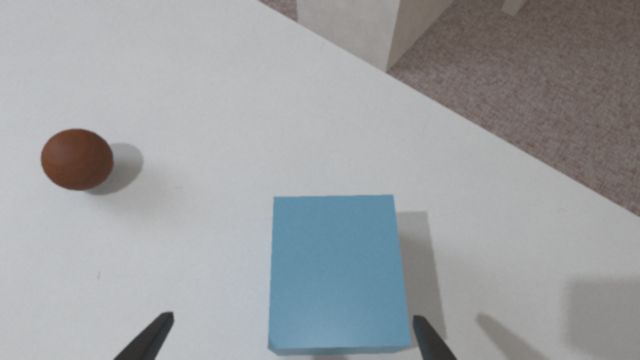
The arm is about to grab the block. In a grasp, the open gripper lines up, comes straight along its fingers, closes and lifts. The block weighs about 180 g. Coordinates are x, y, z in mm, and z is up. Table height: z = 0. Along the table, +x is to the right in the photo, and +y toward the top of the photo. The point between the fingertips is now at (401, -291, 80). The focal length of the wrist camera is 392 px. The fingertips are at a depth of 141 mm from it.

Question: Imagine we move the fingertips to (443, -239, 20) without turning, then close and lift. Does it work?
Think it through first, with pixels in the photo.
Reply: Open fingertips: (299, 237) and (453, 239)
Their height above the table: 20 mm
Way in: a finger hits the block at (290, 275).
Answer: No
